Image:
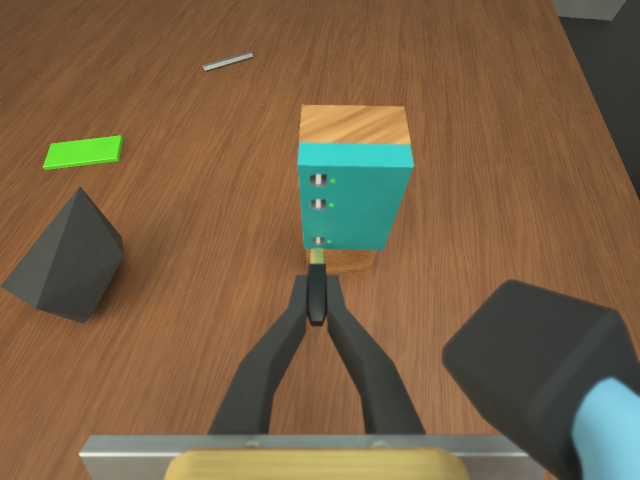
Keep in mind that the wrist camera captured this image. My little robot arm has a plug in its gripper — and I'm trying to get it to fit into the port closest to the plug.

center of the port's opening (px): (318, 241)
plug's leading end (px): (316, 251)
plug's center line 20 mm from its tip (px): (316, 279)
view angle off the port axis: 58.5°
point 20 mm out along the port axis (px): (317, 271)
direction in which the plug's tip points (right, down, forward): [0.00, -0.79, 0.61]
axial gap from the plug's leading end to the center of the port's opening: 5.3 mm
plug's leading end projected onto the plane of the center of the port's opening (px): (317, 244)
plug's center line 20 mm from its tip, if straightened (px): (315, 282)

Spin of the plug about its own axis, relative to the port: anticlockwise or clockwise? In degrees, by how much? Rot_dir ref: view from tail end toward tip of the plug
Can't tell exactly from this view: somewhere between 9.0° clockwise and 25.0° anticlockwise. A closer look or another angle would help.

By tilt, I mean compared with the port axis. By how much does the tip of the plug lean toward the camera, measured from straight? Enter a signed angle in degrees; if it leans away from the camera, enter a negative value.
-7.3°

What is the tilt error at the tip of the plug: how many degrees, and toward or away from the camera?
7.3° away from the camera

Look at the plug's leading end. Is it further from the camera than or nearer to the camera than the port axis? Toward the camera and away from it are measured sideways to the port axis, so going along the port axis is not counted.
further

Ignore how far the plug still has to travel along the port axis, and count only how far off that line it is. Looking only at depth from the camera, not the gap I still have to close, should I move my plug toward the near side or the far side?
Toward the near side.
